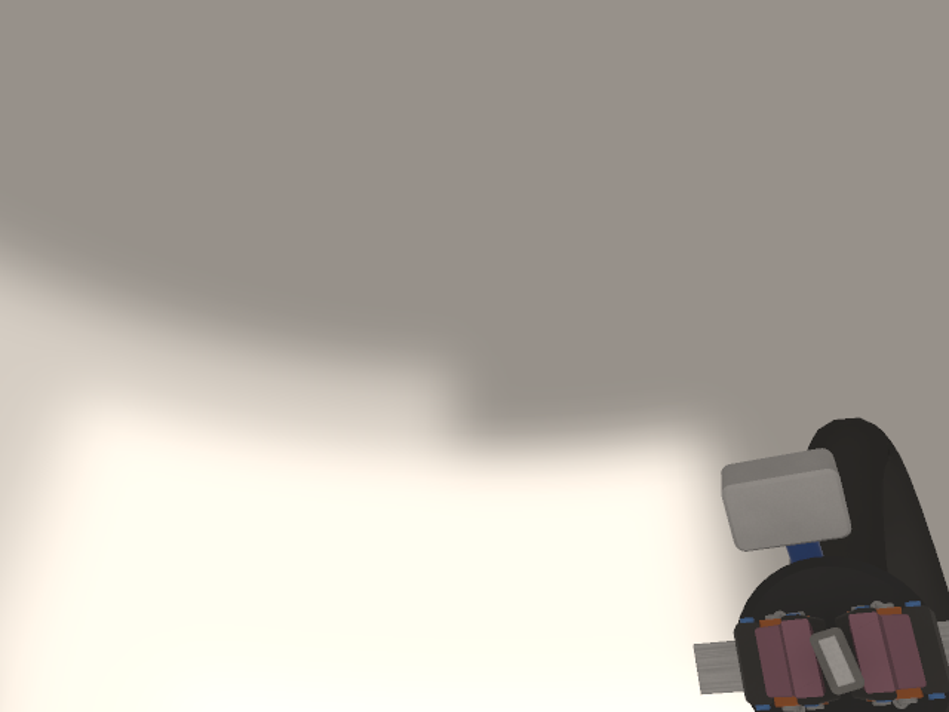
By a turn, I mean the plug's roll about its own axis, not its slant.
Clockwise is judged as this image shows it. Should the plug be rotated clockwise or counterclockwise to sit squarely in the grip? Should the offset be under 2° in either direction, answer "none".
clockwise
